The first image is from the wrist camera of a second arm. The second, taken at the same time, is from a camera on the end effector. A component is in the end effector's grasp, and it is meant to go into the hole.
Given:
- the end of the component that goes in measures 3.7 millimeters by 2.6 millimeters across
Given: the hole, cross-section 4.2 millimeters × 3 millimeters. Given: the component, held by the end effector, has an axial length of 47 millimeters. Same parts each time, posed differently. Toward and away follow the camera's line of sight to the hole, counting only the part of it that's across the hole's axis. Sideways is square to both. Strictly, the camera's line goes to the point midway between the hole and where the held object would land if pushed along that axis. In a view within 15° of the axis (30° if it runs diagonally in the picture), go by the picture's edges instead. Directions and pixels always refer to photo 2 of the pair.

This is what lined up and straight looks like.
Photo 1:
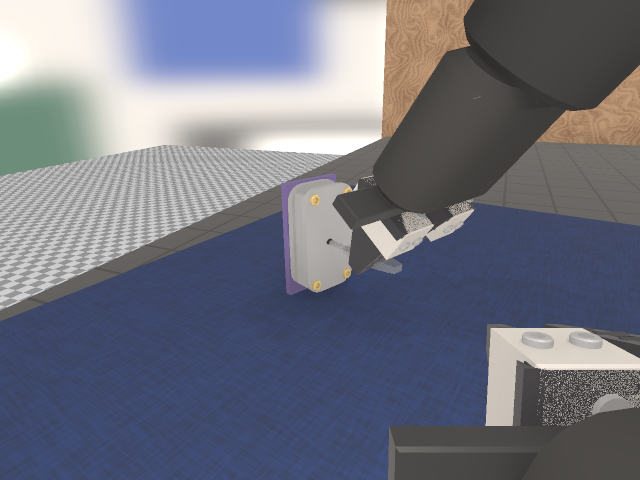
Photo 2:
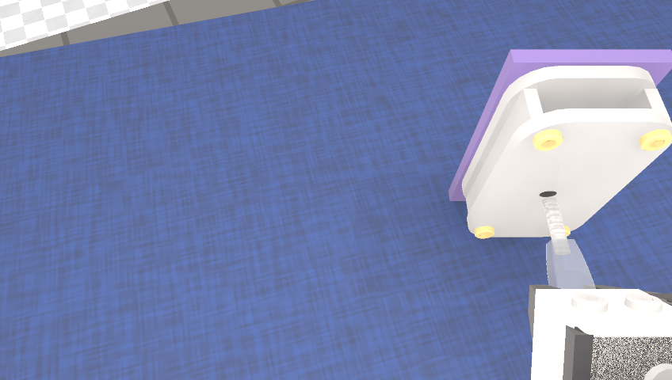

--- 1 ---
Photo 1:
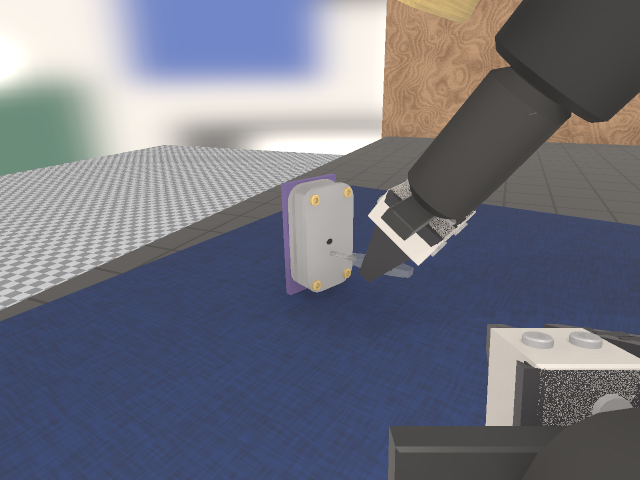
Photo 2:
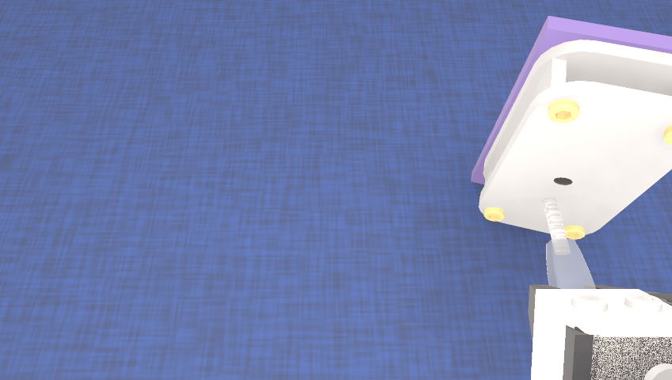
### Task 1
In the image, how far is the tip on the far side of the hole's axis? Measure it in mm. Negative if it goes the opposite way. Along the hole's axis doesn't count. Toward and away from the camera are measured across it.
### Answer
5.0
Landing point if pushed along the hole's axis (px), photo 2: (549, 191)
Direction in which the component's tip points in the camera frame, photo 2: [0.00, -0.87, 0.49]
